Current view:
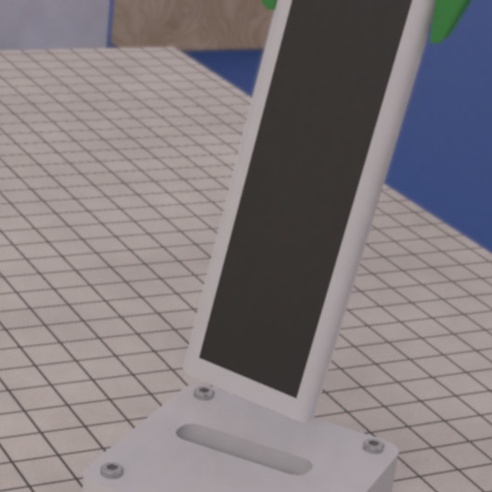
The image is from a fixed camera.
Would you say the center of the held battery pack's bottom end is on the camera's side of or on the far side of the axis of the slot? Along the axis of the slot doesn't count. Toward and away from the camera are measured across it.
Far side
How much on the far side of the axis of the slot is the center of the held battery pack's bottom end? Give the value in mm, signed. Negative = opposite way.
3
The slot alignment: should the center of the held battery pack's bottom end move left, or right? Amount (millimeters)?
Right, 1 mm
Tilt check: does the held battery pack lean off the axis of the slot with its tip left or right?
Left
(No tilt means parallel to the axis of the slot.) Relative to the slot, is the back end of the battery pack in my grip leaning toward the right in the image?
Yes
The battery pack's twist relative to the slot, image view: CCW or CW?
CCW
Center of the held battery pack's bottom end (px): [248, 392]
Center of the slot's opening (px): [243, 448]
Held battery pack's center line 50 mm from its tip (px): [307, 179]
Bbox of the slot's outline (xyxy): [175, 423, 312, 475]
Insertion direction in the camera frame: [-0.12, 0.92, 0.38]
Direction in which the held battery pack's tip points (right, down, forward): [-0.24, 0.89, 0.39]
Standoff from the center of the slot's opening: 12 mm
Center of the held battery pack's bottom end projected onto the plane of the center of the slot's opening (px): [242, 442]
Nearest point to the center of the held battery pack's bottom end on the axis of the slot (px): [249, 398]
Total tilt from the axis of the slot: 7.5°
